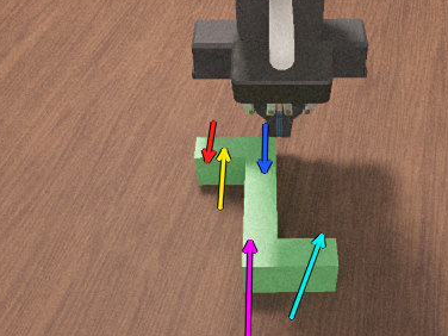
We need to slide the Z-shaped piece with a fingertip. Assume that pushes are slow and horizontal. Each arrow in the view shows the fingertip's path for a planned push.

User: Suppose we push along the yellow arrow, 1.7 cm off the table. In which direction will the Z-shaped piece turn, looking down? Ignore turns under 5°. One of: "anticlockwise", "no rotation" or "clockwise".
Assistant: clockwise
